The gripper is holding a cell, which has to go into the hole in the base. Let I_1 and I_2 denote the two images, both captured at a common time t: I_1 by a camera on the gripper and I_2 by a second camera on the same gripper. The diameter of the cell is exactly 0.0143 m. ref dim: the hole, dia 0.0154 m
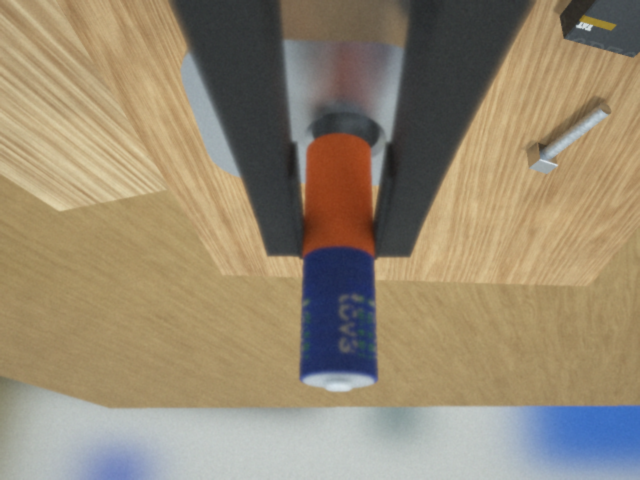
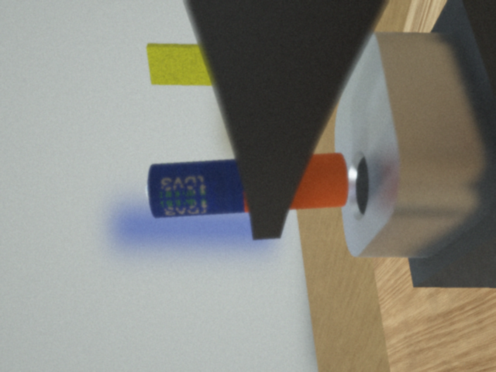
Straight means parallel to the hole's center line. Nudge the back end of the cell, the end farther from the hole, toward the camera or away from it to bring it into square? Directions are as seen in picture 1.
Toward the camera
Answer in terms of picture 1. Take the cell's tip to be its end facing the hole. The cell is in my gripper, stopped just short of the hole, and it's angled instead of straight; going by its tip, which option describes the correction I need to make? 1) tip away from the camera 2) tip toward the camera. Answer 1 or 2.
1
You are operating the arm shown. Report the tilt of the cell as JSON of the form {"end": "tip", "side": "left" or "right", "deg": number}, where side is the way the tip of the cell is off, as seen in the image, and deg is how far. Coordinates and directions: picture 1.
{"end": "tip", "side": "left", "deg": 3}
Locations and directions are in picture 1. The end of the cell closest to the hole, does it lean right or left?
It leans left.
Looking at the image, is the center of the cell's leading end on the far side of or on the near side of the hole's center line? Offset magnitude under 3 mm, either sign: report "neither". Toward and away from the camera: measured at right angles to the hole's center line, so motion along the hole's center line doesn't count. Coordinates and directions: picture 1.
neither
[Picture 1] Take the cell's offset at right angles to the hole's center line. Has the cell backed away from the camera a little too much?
No
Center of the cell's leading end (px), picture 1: [338, 151]
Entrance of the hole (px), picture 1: [345, 139]
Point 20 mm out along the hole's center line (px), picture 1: [340, 215]
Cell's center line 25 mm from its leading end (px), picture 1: [338, 255]
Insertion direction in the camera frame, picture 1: [0.08, -0.88, 0.47]
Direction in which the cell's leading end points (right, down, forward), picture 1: [0.02, -0.90, 0.44]
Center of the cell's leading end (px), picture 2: [342, 179]
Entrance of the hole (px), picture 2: [358, 185]
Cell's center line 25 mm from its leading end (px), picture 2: [247, 185]
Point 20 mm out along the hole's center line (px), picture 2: [282, 184]
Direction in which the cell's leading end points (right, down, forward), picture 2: [1.00, -0.06, 0.01]
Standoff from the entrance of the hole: 4 mm
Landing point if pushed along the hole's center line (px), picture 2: [358, 179]
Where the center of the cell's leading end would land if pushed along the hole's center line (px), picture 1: [339, 136]
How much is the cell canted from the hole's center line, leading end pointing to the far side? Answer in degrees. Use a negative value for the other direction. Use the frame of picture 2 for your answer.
-1
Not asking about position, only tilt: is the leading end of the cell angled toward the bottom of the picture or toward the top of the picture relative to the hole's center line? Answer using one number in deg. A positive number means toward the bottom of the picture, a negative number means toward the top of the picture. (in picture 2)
-4
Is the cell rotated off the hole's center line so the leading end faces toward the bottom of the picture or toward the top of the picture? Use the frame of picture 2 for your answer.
Up
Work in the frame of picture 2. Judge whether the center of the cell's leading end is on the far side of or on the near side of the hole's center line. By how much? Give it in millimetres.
0 mm
